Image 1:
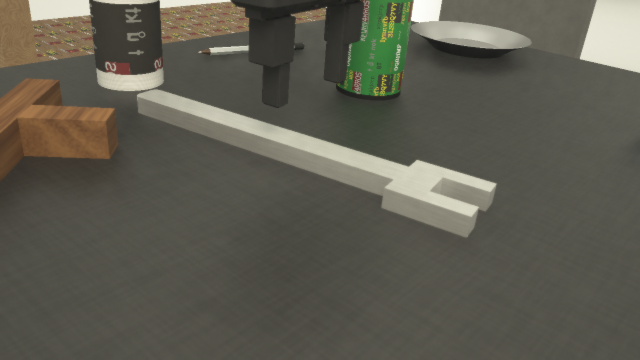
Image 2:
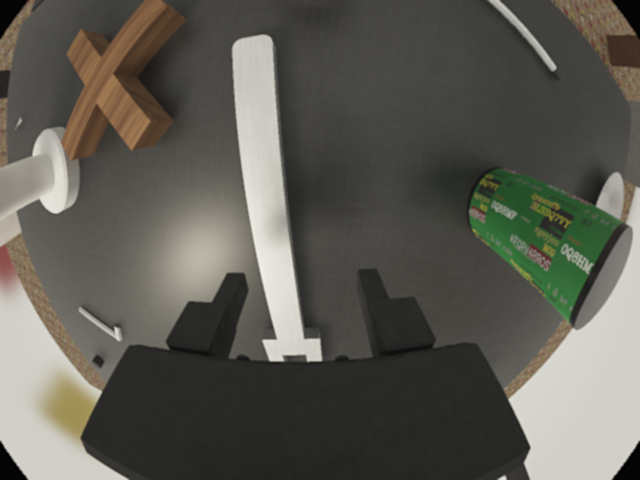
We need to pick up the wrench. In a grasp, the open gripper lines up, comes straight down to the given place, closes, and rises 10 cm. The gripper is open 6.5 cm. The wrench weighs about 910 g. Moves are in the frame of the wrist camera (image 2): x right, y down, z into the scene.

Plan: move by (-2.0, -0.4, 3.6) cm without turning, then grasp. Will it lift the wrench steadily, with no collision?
Yes
